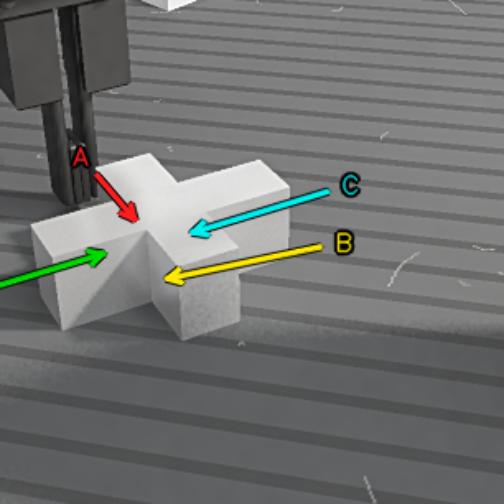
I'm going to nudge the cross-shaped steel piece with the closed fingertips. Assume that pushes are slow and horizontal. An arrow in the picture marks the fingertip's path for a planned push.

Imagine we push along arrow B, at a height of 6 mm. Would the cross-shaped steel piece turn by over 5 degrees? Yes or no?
Yes
